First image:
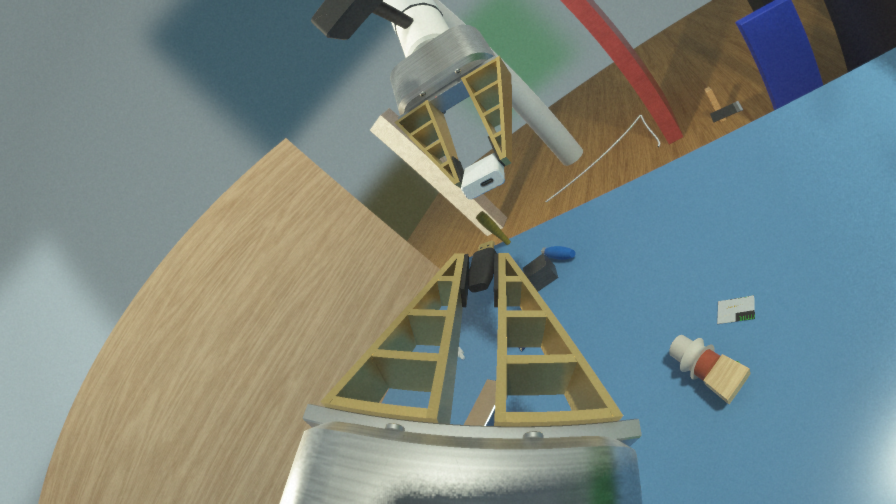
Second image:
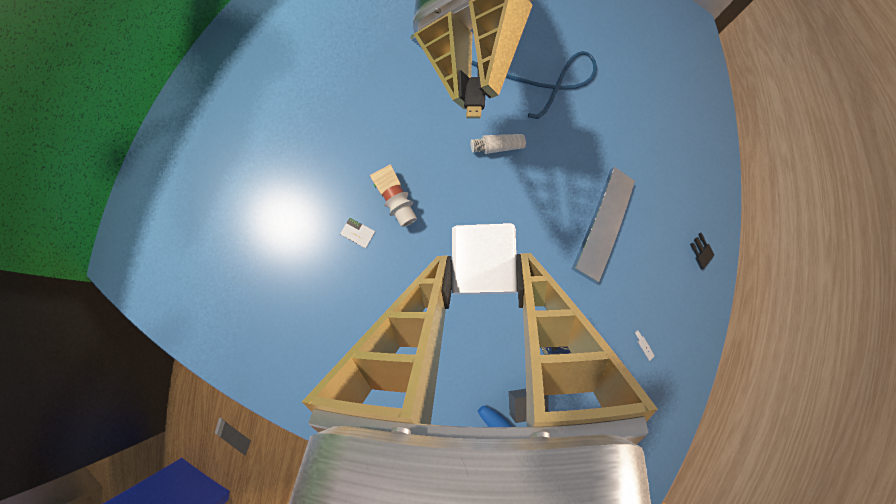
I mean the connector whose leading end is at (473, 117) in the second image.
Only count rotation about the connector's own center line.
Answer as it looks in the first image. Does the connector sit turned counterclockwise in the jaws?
Yes
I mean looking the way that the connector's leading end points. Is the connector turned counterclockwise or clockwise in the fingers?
Counterclockwise
